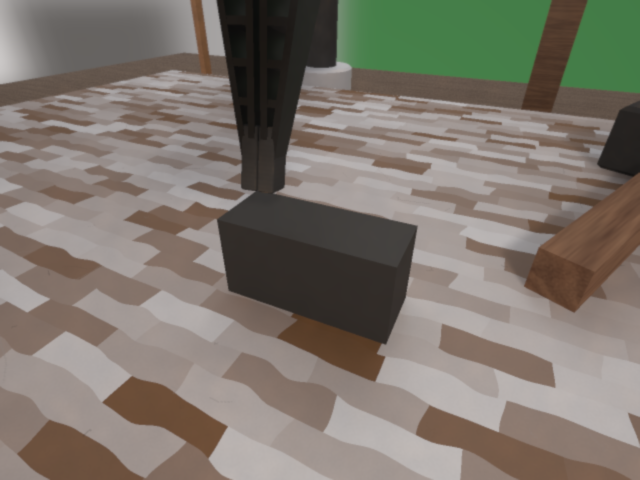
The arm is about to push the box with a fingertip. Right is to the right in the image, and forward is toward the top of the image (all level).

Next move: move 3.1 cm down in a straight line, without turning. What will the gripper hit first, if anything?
The box
